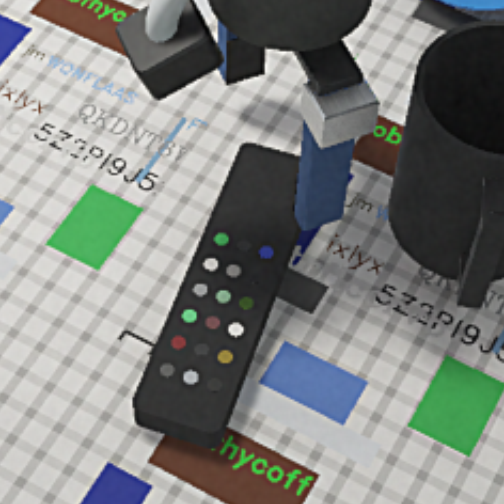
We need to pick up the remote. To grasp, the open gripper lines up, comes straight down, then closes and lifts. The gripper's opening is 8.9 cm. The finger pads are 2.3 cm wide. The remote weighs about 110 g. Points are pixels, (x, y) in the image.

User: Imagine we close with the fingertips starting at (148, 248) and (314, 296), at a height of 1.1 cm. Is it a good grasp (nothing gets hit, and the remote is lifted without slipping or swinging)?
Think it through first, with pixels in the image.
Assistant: Way in: clear.
The fingers overlap it by 0.7 cm from their tips.
Width at the pads: 4.4 cm
Once gripped, the pads press on it head-on.
Weight: about 110 g
Center of mass: (230, 286), 0.7 cm horizontally from the middle of where it's gripped
The pads can hold that.
Answer: Yes.
